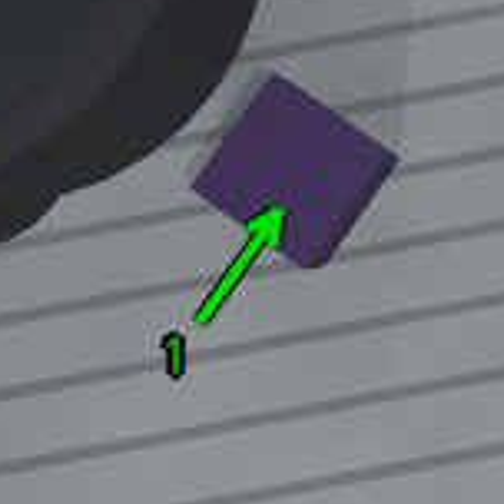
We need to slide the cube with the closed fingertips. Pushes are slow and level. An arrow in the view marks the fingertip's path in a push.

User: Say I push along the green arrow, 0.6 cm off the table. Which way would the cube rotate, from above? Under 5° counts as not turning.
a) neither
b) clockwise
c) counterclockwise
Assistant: a
